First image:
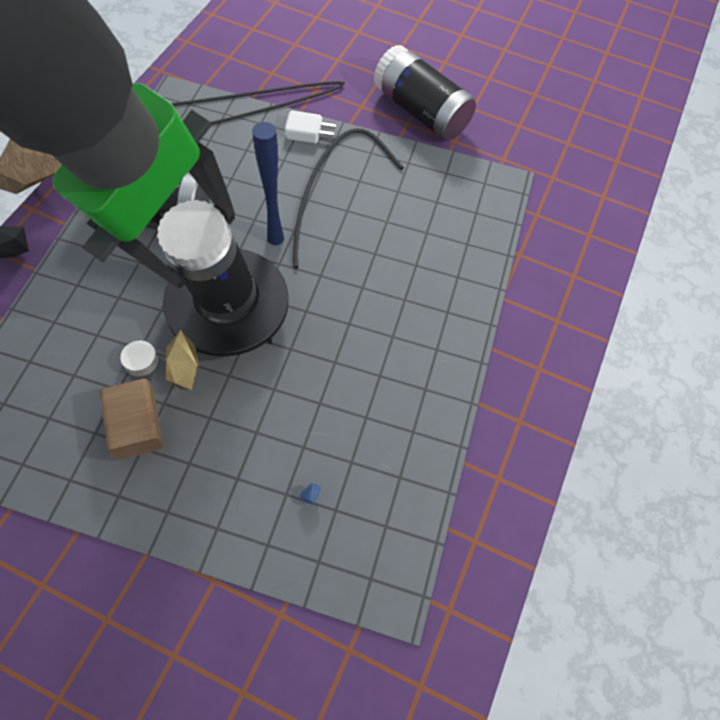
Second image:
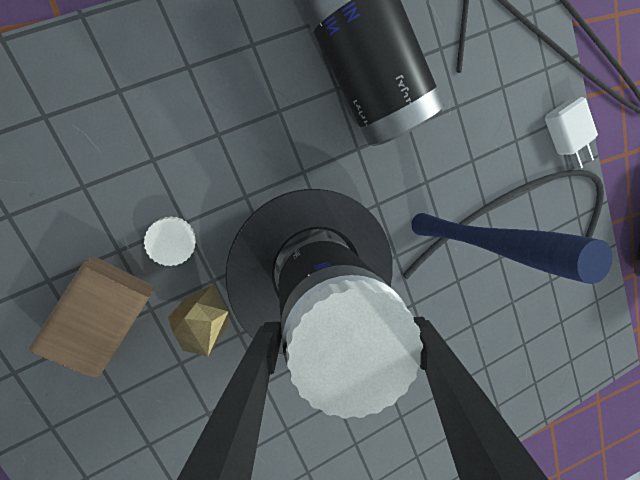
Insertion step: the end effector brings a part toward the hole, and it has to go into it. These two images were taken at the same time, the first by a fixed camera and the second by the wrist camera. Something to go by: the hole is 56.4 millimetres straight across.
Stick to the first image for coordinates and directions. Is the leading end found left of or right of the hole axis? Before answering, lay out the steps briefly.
Leading end at [226, 293], hole at [225, 295]
Gap along the axis ≈ 6.2 mm
Pushed straight in, it lands at [227, 296]
Its miss has a component of 1.5 px right
Scale that way ≈ 1.11 px/mm
Offset = 1.5 / 1.11 = 1.4 mm
Answer: Right
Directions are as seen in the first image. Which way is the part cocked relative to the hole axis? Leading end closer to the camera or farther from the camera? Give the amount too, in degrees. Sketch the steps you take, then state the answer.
If it were straight, the part would be seen about 34° from end-on
It's seen about 29° from end-on
Its rear end leans 34 - 29 = 5° closer to the camera, so its leading end points farther from the camera
Answer: Farther, 5 degrees
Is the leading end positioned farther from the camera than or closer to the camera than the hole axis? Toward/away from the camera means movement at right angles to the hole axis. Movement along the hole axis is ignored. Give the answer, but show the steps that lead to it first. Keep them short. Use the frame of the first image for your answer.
The first image: leading end at [226, 293], hole at [225, 295]
The second image: leading end at [319, 278], hole at [317, 272]
Let g be the gap along the axis, d the offset away from the first image's camera, and s the offset to the right in the first image
s ≈ 1.3 mm
In the first image it looks 1.6 mm out along the axis: 0.55 g + 0.83 d = 1.6
In the second image it looks 2.0 mm across the axis (down is positive): -0.99 d - 0.14 s = 2.0
Solving: g = 6.2 mm, d = -2.2 mm
Answer: Closer
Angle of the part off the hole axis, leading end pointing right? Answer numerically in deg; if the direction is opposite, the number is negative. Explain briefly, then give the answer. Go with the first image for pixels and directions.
Leading end at [226, 293]
50 mm back along its center line: [212, 267]
If it were straight, that would be at [219, 260]
The difference has a component of 7.9 px left
At about 1.22 px/mm, that's 7.9 / 1.22 = 6.5 mm
Its rear end leans asin(6.5 / 50) = 7° that way, so its leading end points right
Answer: +7
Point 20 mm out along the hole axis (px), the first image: [222, 283]
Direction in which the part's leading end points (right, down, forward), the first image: [0.04, 0.34, 0.94]
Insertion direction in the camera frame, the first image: [-0.05, 0.46, 0.89]
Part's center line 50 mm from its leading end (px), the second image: [331, 303]
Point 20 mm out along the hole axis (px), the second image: [326, 279]
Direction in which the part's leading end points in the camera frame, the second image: [-0.12, -0.16, 0.98]
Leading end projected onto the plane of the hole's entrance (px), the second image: [317, 276]
